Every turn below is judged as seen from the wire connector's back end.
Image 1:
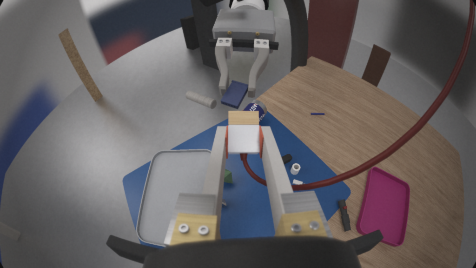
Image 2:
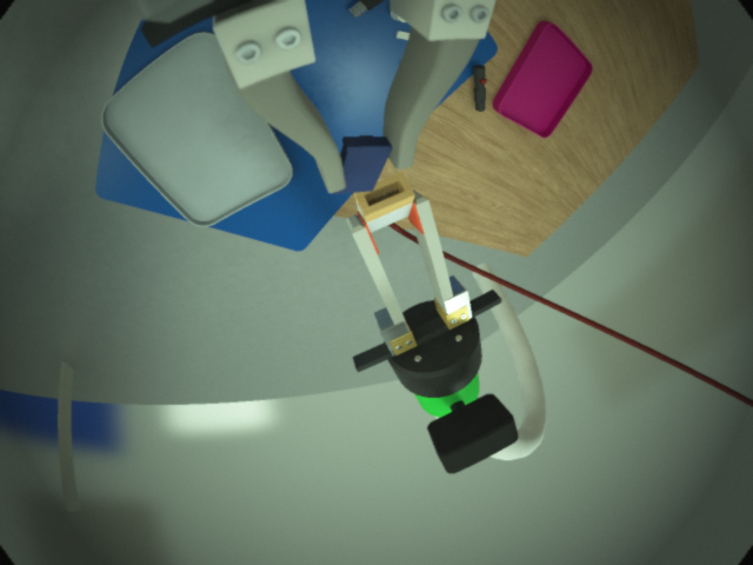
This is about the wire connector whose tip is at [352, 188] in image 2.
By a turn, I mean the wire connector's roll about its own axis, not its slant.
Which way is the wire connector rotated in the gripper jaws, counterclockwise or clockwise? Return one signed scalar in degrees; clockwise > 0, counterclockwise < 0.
3
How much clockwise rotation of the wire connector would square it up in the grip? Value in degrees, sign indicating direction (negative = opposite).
-3
